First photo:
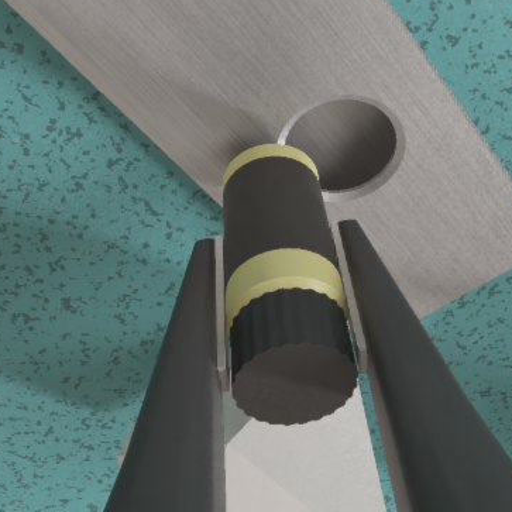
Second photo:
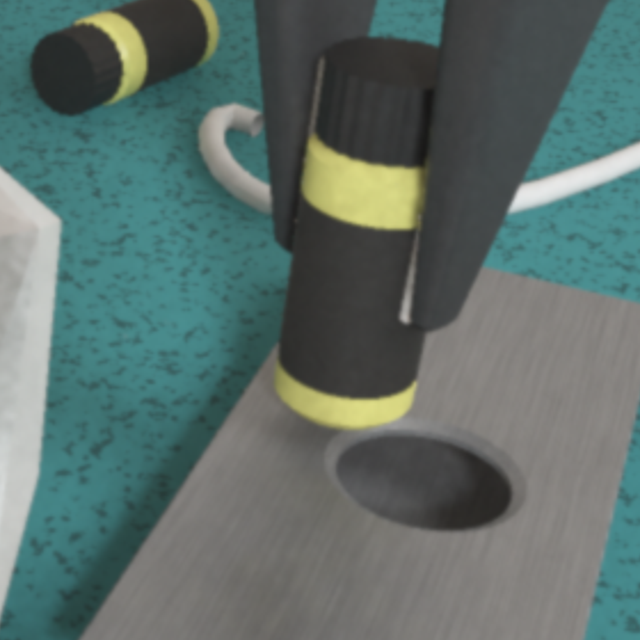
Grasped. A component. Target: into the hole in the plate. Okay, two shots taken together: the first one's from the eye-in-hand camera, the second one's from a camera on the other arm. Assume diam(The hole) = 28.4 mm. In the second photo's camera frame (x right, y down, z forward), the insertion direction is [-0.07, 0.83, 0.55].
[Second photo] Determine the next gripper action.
Move the component 15 mm right and 10 mm towards the camera. Then push it straight in.
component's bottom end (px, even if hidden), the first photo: (270, 178)
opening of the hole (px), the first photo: (341, 150)
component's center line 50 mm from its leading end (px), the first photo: (291, 348)
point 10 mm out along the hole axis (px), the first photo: (348, 175)
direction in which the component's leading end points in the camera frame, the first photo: [-0.11, -0.50, 0.86]
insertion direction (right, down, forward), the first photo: [-0.11, -0.50, 0.86]
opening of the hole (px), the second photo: (424, 471)
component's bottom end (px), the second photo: (341, 398)
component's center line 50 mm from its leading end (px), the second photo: (391, 111)
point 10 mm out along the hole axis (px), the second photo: (436, 419)
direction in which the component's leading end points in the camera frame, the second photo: [-0.07, 0.83, 0.55]
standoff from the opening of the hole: 5 mm
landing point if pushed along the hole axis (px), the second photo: (336, 422)
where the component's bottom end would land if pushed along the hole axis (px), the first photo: (268, 166)
